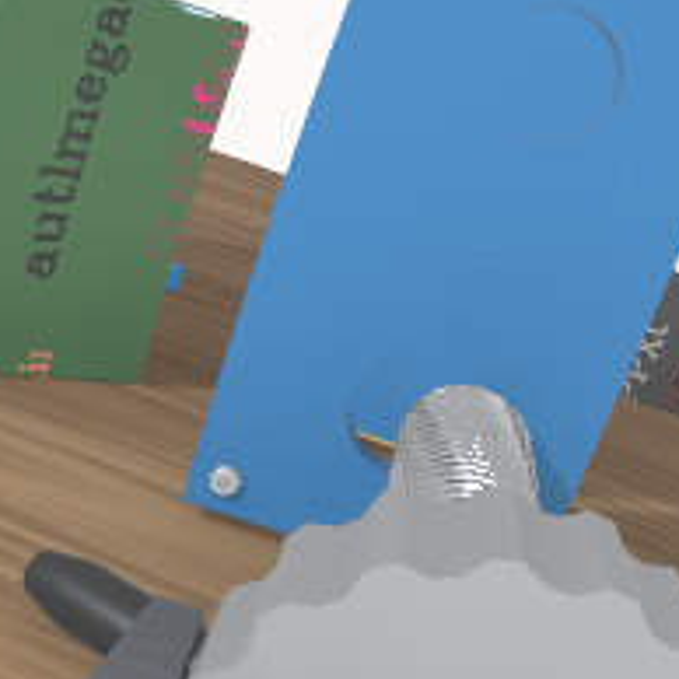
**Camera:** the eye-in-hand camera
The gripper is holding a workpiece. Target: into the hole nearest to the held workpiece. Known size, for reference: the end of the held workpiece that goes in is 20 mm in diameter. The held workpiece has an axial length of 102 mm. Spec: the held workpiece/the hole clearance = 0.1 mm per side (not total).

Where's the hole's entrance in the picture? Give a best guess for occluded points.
(415,416)
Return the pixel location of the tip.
(463,445)
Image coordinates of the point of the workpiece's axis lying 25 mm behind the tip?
(462,502)
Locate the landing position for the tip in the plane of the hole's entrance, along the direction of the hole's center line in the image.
(462,440)
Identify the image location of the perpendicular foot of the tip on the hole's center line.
(415,421)
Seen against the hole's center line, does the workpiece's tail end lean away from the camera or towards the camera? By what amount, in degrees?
1 degree towards
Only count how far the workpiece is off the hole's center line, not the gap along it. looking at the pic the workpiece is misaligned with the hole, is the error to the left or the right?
to the right
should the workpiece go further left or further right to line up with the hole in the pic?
further left
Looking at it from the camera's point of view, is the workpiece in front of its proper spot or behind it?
behind
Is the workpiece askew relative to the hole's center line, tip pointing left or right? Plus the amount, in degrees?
1 degree right
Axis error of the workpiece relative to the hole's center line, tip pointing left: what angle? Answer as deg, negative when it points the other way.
-1
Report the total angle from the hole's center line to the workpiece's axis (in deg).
2
